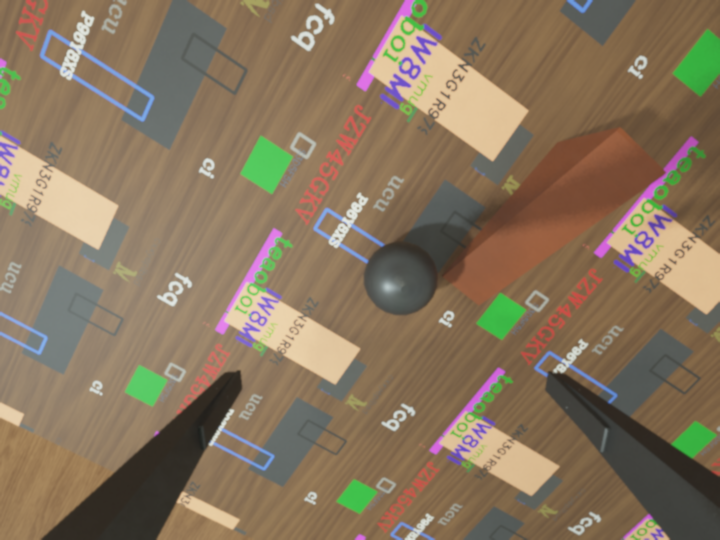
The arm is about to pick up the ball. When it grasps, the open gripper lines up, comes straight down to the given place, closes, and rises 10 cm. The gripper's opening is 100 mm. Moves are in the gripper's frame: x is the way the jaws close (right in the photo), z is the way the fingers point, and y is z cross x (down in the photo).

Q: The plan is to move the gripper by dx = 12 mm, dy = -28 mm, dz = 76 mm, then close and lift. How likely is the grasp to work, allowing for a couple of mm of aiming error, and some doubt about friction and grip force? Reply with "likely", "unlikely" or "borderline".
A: unlikely
